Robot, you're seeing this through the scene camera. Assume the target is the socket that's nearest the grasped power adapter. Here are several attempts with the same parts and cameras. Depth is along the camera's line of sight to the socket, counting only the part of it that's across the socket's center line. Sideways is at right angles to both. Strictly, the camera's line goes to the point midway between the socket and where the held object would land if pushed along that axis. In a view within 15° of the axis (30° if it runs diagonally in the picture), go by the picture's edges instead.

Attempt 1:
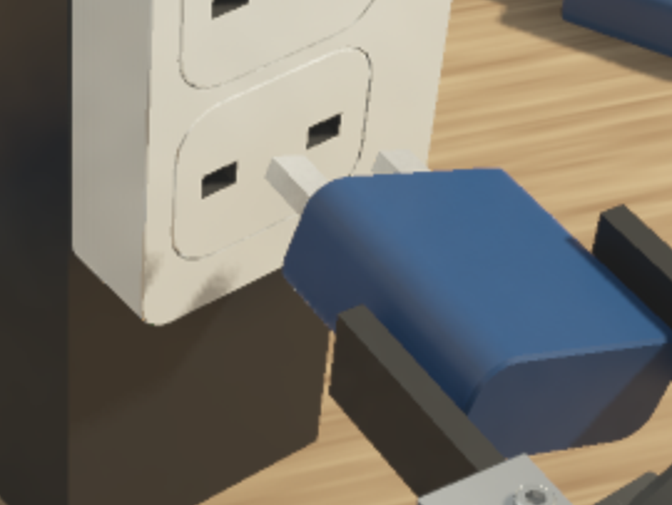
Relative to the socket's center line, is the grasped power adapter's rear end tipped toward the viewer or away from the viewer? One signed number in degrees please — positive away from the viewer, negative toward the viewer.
-5

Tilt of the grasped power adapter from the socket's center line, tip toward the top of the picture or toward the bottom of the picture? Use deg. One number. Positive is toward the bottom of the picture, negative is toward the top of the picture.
-5

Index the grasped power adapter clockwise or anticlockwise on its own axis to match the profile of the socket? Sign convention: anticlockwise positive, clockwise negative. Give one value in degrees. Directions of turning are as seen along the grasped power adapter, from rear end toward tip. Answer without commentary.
+18

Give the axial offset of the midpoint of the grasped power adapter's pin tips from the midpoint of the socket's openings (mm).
11.0 mm

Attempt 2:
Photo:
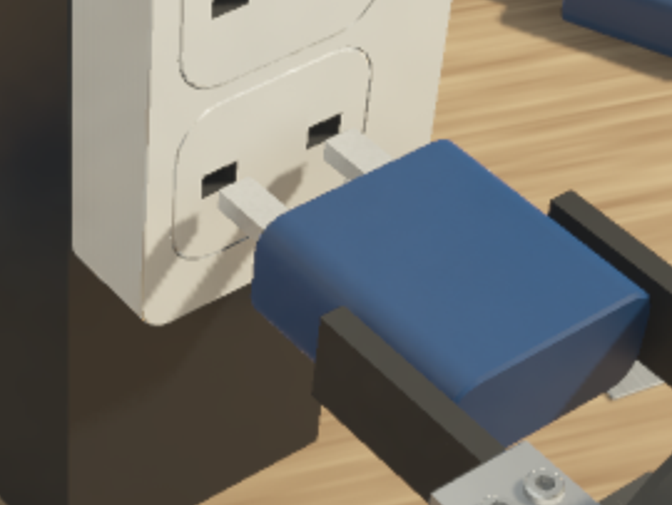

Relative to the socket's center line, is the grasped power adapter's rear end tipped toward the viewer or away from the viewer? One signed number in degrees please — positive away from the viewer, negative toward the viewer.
0

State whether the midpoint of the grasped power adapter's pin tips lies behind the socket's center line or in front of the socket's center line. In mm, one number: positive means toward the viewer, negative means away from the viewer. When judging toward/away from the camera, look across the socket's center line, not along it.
0.0

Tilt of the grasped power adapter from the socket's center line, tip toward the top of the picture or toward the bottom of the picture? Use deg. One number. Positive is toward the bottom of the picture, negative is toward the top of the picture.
0

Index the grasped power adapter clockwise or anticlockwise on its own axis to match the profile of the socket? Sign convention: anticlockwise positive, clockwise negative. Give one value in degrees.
0

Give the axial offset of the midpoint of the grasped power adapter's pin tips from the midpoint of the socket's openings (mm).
3.4 mm
